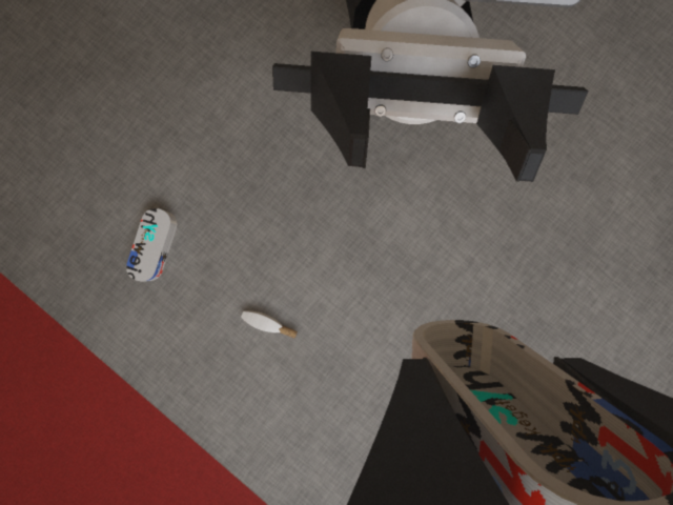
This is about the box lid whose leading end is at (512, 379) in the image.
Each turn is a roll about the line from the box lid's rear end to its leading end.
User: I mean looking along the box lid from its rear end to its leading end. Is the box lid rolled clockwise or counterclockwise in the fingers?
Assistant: clockwise
